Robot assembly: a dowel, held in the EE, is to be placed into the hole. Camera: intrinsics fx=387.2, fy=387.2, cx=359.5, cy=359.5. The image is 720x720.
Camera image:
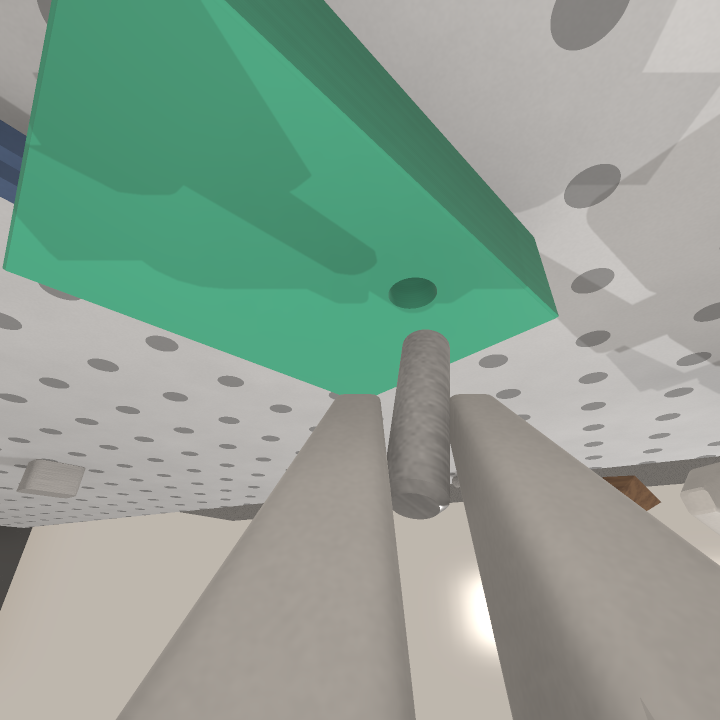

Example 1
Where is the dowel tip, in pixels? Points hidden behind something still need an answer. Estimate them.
(426, 344)
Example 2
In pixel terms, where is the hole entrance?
(412, 293)
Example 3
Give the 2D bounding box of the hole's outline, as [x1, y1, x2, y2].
[388, 277, 437, 308]
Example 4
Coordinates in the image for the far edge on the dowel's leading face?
(426, 357)
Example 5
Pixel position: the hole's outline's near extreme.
(410, 277)
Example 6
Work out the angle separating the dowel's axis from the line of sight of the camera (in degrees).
39
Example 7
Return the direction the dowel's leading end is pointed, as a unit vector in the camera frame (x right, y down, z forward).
[0.17, -0.65, 0.74]
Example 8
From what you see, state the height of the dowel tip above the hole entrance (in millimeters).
11.0
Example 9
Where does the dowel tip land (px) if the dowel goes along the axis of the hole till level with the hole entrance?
(421, 297)
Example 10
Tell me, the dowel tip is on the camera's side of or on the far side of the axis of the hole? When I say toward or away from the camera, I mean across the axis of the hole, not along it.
Far side
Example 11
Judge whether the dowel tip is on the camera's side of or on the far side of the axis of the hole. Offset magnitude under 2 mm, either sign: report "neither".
neither
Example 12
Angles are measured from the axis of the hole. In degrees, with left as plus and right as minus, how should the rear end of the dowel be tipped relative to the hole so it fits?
-6°
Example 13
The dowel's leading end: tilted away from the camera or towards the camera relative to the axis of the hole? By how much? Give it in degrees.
20° away
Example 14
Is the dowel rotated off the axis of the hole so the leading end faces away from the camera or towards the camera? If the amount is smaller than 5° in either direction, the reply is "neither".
Away
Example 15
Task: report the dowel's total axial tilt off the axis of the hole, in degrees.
21
